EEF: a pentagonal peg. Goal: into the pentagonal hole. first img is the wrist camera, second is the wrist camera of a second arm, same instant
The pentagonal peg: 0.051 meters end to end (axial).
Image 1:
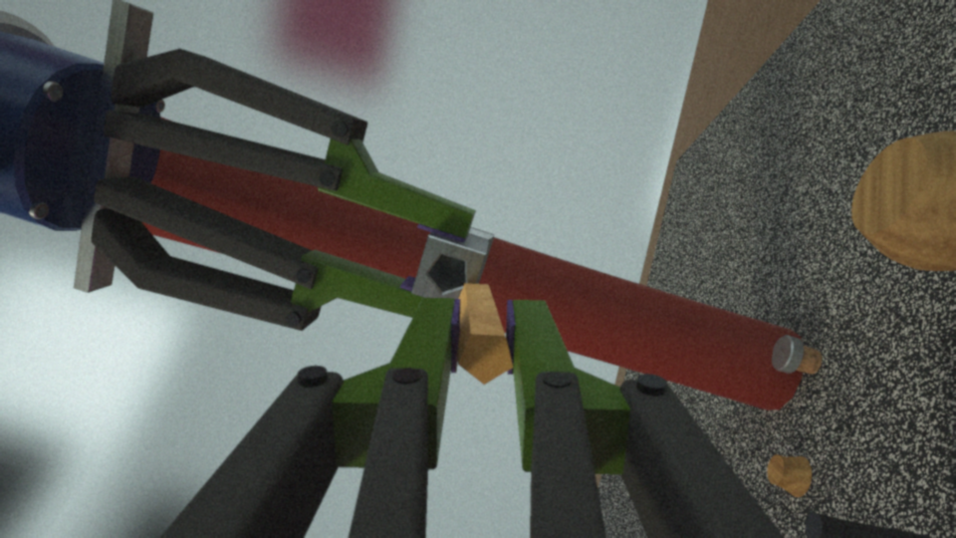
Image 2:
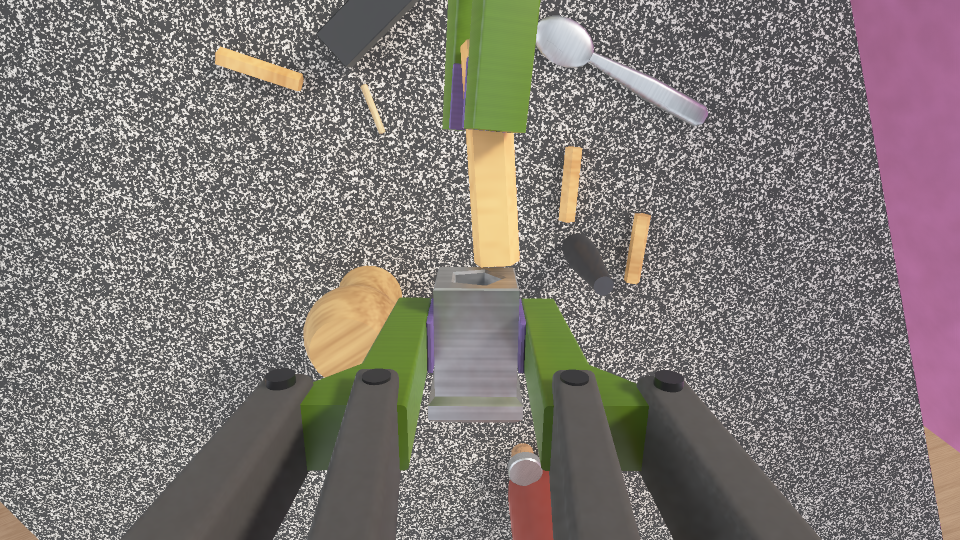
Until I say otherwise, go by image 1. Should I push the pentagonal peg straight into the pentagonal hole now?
Not yet. Tilt the pentagonal peg's rear end 5° to the left and 4° away from the viewer, pivoting on its tip. Turn it 13° clockwise, as seen from its rear end. Shift the pentagonal peg 10 mm to the left and 5 mm toward the viewer. Then slide it straight in.
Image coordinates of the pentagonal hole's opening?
(448, 273)
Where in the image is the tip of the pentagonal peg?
(475, 299)
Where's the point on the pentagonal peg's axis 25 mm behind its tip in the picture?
(479, 322)
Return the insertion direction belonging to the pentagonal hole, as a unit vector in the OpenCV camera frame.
[0.04, -0.23, 0.97]
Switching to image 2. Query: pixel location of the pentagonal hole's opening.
(476, 277)
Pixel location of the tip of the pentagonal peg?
(496, 262)
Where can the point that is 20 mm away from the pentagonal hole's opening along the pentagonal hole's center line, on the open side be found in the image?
(477, 190)
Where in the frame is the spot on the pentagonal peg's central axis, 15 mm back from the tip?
(493, 202)
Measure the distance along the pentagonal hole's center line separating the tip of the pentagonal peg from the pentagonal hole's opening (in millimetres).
1
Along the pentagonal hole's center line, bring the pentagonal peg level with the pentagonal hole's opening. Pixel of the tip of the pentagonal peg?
(496, 265)
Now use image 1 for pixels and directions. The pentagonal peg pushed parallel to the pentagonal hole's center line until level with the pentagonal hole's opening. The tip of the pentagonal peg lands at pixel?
(475, 299)
